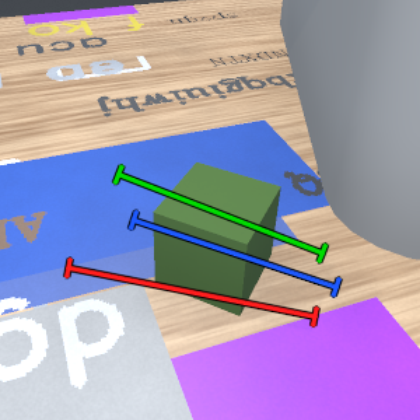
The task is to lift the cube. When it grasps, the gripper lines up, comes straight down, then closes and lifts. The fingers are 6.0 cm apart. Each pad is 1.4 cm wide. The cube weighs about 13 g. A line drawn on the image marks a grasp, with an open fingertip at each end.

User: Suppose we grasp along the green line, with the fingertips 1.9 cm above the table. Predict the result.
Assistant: It's held firmly, and lifts cleanly.
